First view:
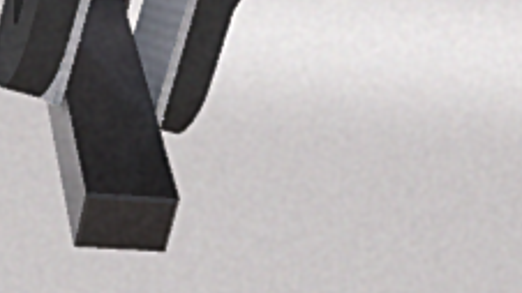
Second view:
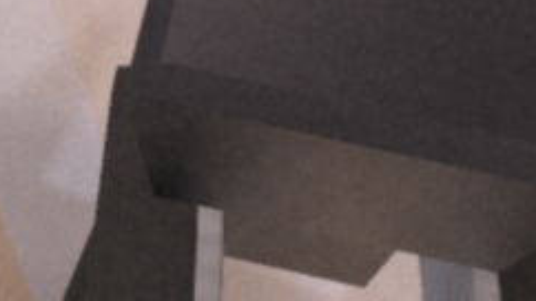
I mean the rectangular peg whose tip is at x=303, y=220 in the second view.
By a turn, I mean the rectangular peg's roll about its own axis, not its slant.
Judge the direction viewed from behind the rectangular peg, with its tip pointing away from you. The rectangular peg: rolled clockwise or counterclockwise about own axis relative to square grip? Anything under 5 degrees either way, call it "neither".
Clockwise
